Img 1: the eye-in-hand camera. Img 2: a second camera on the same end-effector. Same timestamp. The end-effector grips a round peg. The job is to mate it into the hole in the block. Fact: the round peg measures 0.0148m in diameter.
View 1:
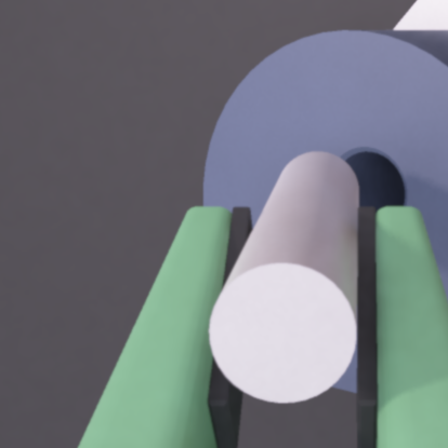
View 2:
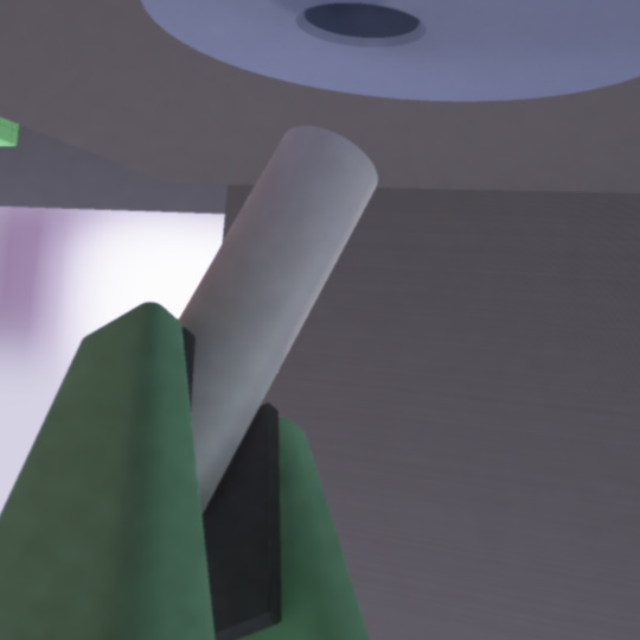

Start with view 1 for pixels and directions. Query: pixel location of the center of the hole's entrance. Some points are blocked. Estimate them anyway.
(366, 192)
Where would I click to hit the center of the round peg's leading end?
(318, 191)
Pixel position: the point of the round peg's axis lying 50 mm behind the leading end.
(300, 262)
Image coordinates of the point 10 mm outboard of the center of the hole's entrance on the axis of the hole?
(341, 200)
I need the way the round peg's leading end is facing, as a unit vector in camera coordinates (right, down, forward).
[0.00, -0.20, 0.98]
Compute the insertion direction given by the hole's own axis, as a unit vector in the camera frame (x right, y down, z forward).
[0.49, -0.17, 0.86]
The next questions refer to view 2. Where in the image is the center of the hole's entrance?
(360, 26)
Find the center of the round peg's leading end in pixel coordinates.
(329, 162)
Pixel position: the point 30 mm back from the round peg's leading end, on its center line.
(232, 337)
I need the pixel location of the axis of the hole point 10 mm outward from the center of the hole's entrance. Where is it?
(353, 97)
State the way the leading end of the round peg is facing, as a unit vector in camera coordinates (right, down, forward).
[0.45, -0.83, 0.33]
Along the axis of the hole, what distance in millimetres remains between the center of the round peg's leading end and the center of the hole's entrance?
18.8 mm
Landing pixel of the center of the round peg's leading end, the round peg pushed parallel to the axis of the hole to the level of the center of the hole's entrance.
(343, 29)
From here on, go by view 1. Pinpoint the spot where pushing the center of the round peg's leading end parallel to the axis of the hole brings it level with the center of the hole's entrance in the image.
(368, 177)
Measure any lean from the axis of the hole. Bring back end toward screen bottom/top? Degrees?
Toward screen top, 10°
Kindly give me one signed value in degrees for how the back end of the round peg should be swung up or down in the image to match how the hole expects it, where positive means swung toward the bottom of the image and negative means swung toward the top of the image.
-10°
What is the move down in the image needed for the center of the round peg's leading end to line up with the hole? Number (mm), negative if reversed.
2.7
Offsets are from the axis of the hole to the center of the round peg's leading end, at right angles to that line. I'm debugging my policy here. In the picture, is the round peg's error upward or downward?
Upward
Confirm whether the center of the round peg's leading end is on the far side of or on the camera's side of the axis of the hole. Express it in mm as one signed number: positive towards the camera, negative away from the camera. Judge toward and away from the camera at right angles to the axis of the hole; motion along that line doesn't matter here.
1.3
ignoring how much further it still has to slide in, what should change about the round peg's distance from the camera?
make it farther
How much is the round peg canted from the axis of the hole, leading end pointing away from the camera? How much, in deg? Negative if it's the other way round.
28
